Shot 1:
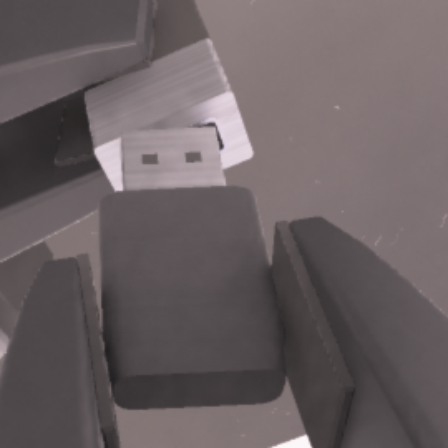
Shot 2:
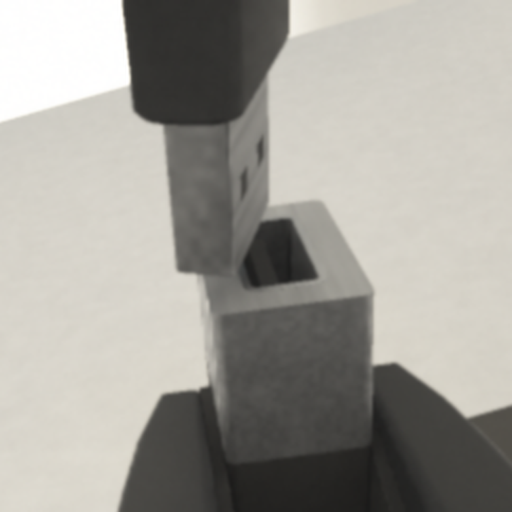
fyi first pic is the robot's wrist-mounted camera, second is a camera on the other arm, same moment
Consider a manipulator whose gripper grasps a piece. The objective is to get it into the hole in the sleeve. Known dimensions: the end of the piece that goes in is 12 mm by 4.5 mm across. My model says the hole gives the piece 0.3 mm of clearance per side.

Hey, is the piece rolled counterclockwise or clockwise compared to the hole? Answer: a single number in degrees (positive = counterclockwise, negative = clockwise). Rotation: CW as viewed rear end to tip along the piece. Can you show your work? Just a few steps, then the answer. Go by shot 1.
Across its tip, its midline runs from (120, 143) to (213, 139)
Matched to the hole, that would run from (123, 156) to (212, 126)
So it's rolled about 21° clockwise
Answer: -21

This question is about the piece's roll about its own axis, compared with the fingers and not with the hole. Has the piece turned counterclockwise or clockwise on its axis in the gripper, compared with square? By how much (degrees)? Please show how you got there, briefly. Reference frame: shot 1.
Across its tip, its midline runs from (120, 143) to (213, 139)
Square in the fingers, that would run from (120, 146) to (214, 136)
So it's rolled about 4° clockwise
Answer: clockwise, 4°

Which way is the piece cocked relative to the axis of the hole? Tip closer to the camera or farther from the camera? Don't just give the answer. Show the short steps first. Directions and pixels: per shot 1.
Tip at (167, 141)
30 mm back along its center line: (191, 331)
If it were straight, that would be at (218, 318)
The difference has a component of 7.0 px farther from the camera
At about 6.01 px/mm, that's 7.0 / 6.01 = 1.2 mm
Its rear end leans asin(1.2 / 30) = 2° that way, so its tip points closer to the camera
Answer: closer

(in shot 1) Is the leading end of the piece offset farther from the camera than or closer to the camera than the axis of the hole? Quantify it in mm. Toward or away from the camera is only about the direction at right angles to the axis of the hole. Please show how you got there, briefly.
Shot 1: tip at (167, 141), hole at (175, 152)
Shot 2: tip at (225, 236), hole at (272, 250)
Let g be the gap along the axis, d the offset away from shot 1's camera, and s the offset to the right in shot 1
s ≈ -0.6 mm
In shot 1 it looks -1.7 mm out along the axis: 0.63 g + 0.78 d = -1.7
In shot 2 it looks 1.3 mm out along the axis: 0.92 g + 0.01 d + 0.4 s = 1.3
Solving: g = 1.7 mm, d = -3.6 mm
Answer: closer, 3.6 mm

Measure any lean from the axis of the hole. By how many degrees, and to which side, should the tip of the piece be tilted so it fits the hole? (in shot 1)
6° to the left

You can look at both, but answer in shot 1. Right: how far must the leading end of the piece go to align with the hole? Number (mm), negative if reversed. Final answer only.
0.6

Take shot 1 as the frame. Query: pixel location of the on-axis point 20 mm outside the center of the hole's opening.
(206, 258)

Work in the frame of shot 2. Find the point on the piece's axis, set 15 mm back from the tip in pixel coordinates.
(215, 28)

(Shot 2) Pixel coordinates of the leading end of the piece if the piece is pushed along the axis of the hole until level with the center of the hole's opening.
(227, 258)

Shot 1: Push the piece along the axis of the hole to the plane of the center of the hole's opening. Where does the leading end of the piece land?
(164, 133)
